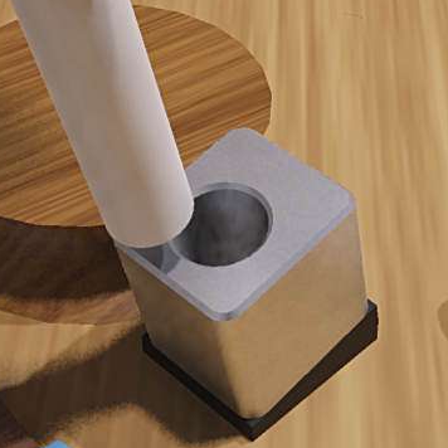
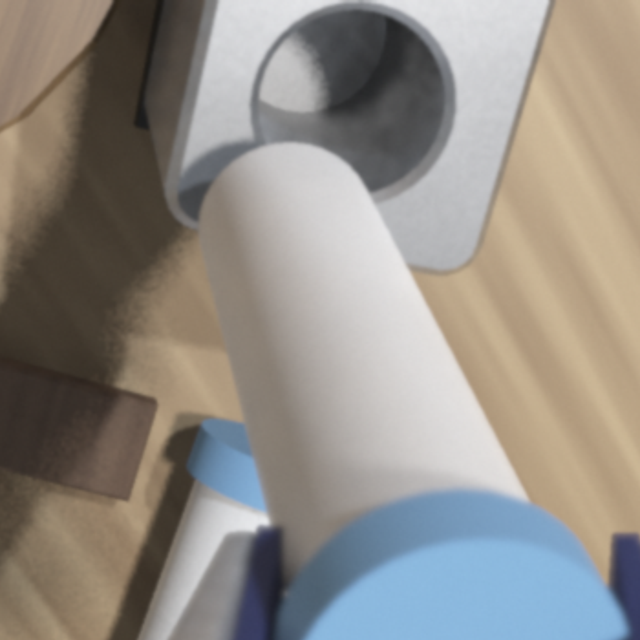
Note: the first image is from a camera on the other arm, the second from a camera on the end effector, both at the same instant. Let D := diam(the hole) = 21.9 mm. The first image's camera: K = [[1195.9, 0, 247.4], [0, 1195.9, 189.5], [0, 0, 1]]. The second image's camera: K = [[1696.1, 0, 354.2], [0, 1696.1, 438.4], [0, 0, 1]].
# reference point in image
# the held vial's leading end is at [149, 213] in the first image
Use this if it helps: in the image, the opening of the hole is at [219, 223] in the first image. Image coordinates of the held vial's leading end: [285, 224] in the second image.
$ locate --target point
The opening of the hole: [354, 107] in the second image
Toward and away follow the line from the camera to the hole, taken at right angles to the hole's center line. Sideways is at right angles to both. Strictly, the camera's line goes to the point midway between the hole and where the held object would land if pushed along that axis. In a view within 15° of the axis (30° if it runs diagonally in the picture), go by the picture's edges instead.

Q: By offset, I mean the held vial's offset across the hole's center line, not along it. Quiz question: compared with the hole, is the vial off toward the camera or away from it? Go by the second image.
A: Away from it
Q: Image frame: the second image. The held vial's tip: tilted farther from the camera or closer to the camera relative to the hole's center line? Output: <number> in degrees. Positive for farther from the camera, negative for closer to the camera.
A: -2
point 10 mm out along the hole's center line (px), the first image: [211, 194]
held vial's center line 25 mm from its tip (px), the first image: [121, 137]
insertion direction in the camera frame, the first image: [0.14, 0.64, 0.76]
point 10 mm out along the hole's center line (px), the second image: [369, 131]
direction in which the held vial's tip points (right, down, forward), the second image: [-0.17, -0.46, 0.87]
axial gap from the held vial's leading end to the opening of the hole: 10.4 mm
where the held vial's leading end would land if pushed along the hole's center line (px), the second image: [273, 195]
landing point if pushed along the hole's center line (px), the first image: [159, 242]
